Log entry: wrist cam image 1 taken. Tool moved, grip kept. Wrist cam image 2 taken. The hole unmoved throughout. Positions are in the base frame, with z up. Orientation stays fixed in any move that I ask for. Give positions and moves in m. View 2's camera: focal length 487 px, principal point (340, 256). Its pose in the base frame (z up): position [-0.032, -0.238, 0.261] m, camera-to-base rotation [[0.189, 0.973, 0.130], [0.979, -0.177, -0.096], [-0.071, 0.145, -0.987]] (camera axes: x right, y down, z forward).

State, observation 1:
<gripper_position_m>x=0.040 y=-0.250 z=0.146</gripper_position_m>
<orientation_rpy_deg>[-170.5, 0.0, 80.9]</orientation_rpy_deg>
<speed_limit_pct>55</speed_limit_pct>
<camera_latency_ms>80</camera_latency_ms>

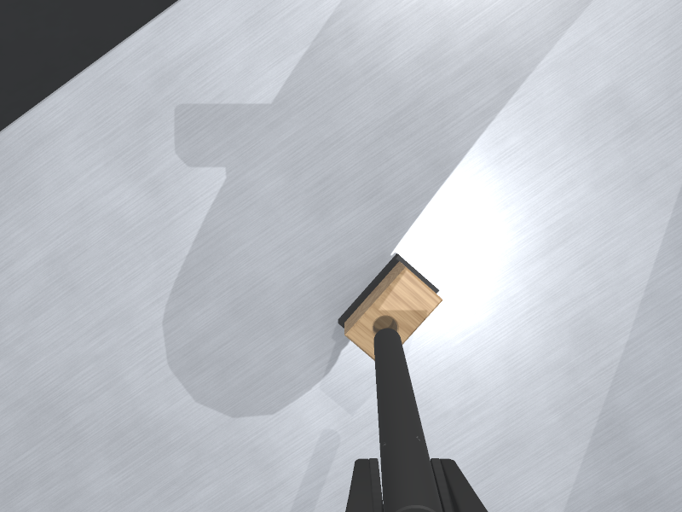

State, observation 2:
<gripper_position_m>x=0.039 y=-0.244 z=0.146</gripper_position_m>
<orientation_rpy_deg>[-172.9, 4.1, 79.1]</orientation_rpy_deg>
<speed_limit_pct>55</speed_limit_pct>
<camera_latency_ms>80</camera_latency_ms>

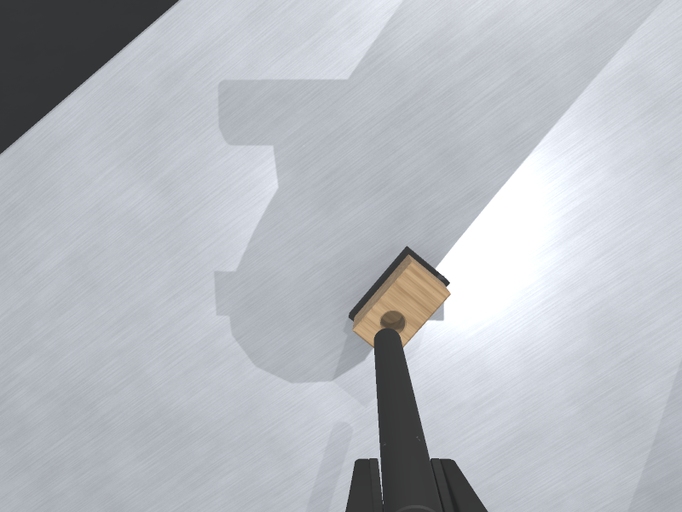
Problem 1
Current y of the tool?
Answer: -0.244
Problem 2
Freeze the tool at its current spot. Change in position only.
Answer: x=0.000 y=0.000 z=0.000
